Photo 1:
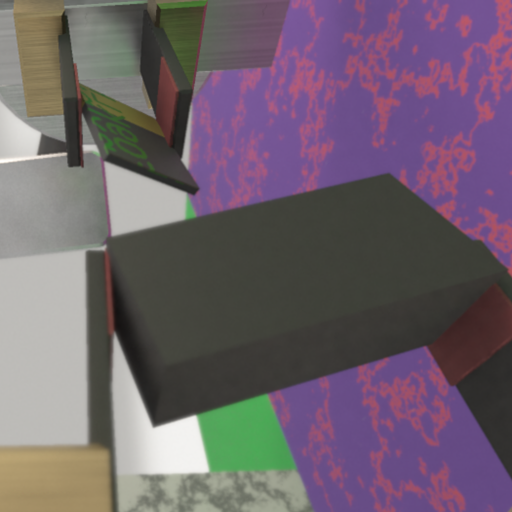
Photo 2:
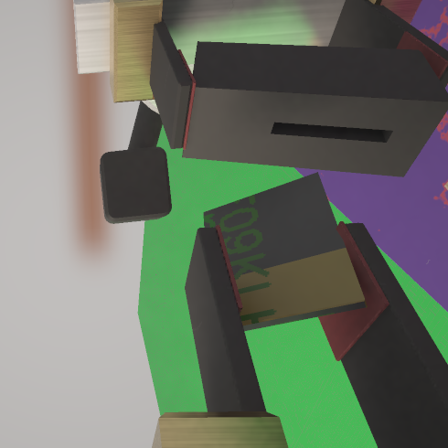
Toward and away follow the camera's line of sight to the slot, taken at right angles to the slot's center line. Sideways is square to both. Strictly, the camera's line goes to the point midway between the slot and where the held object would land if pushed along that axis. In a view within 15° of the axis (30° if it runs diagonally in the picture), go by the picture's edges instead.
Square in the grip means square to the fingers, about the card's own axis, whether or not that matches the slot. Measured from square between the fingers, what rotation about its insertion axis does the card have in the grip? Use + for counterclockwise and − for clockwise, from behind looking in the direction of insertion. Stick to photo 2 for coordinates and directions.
31.5°
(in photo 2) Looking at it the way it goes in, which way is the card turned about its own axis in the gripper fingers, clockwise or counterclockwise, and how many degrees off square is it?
31.5° counterclockwise
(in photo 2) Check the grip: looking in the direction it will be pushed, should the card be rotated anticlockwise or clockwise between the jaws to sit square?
It should be rotated clockwise between the jaws.
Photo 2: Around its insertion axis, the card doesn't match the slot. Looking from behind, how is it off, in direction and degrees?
Counter-clockwise by 31.8°
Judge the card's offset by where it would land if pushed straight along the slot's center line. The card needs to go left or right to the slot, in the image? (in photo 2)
Right
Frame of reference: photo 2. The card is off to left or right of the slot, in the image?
Left
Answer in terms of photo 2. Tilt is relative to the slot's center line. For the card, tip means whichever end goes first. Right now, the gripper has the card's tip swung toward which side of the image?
Left
